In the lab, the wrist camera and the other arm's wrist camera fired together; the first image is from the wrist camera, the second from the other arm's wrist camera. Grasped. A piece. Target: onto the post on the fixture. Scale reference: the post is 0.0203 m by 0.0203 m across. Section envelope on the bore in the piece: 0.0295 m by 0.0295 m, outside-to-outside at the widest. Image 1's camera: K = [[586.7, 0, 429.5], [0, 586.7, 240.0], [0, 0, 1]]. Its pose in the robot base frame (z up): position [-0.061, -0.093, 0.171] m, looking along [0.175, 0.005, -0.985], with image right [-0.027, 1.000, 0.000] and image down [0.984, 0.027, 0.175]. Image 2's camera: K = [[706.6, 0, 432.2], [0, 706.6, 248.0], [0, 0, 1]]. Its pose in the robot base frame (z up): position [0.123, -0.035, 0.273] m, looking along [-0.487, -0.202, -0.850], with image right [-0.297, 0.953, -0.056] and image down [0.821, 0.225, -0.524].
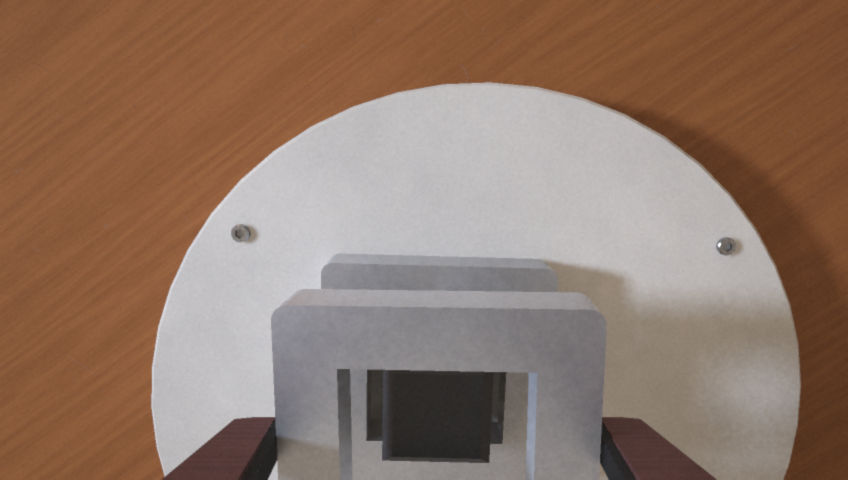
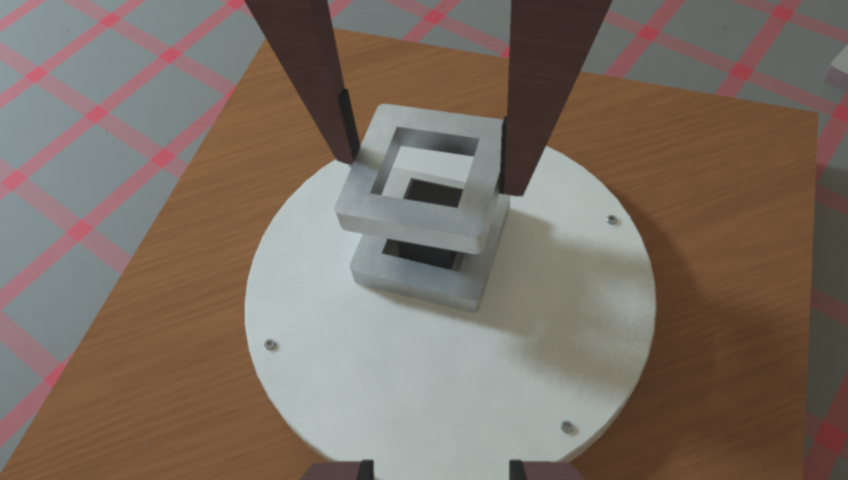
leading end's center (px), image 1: (438, 431)
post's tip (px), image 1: (437, 416)
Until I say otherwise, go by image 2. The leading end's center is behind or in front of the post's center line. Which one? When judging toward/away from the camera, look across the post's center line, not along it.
behind
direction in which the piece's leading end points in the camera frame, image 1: [0.05, -0.16, 0.99]
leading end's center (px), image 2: (429, 184)
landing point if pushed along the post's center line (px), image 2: (430, 198)
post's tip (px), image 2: (429, 202)
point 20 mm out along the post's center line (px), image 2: (425, 166)
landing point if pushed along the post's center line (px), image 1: (437, 408)
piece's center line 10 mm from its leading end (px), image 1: (436, 463)
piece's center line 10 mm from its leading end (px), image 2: (425, 165)
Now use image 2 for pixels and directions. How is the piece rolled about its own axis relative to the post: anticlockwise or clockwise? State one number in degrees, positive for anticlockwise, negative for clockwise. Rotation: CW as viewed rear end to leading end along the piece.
2
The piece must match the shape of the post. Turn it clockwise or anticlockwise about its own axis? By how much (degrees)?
2° clockwise
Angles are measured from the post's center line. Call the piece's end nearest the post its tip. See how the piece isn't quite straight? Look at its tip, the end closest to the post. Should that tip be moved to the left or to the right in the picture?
Left
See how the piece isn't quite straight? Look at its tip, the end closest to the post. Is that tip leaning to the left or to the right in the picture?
Right
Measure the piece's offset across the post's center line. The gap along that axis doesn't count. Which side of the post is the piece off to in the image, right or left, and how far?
Right, 0.7 mm
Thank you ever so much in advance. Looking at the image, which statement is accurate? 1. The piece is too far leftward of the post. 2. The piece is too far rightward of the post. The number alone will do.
2
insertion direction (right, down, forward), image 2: [0.06, 0.52, 0.85]
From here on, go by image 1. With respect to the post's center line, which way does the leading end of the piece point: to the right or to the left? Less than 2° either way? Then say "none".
right
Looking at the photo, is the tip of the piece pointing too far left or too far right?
It's pointing too far right.
